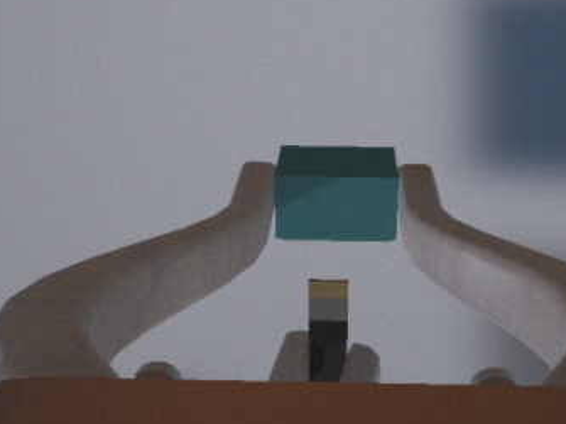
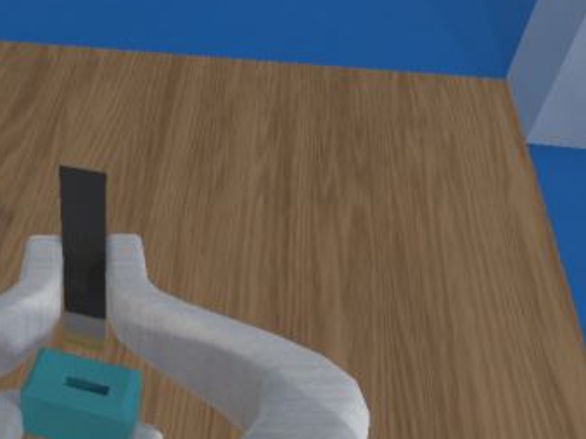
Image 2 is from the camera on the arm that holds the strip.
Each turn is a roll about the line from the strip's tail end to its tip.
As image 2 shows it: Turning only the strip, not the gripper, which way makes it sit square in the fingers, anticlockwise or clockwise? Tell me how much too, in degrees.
Anticlockwise, 16 deg
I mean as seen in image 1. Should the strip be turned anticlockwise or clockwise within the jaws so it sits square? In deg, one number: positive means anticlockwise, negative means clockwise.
-16
